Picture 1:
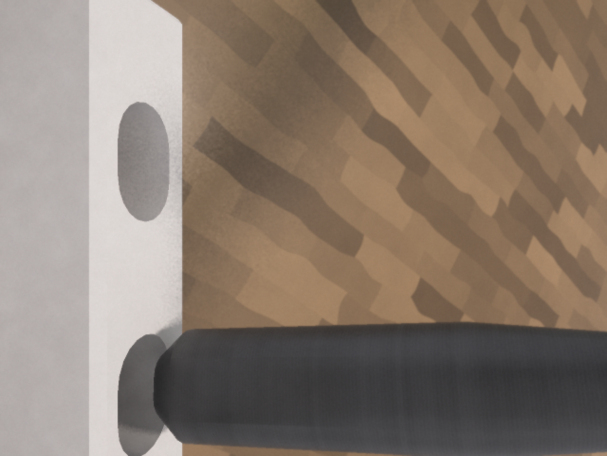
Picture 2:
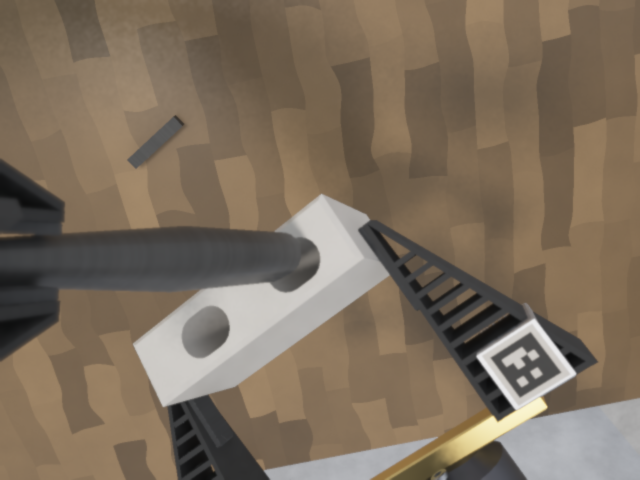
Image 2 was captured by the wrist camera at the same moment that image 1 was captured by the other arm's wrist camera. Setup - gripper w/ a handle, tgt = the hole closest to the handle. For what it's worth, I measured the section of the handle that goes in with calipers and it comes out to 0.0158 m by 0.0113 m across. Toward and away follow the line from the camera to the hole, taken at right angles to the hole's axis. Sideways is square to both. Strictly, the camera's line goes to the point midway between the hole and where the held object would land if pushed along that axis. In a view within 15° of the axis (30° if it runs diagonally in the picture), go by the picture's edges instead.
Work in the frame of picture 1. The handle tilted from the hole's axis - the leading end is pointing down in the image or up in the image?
Down
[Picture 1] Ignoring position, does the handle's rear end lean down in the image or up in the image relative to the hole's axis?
Up
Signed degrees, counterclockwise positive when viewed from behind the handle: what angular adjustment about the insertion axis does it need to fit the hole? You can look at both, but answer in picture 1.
+11
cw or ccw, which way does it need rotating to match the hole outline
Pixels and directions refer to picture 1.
ccw
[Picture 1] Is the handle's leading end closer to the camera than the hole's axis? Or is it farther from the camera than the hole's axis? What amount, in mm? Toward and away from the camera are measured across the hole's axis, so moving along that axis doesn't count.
Farther, 2 mm
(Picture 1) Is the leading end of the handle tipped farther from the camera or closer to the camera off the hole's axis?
Farther
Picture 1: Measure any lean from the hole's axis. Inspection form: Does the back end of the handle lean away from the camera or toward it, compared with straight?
The back end leans 3° toward the camera.
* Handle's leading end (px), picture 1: (167, 384)
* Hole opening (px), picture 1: (145, 394)
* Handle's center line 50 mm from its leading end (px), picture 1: (536, 388)
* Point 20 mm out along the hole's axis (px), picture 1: (277, 408)
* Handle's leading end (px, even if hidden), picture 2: (282, 257)
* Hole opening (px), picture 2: (292, 264)
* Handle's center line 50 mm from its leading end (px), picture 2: (150, 259)
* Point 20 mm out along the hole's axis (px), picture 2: (256, 259)
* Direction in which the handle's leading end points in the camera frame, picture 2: [0.43, 0.03, 0.90]
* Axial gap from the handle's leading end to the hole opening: 2 mm
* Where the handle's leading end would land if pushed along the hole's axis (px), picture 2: (285, 257)
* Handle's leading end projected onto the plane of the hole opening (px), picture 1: (156, 383)
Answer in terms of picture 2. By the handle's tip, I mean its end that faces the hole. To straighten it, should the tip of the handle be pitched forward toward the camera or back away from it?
The tip should be pitched back away from the camera.
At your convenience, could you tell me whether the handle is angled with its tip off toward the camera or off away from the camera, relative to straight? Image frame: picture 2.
Toward
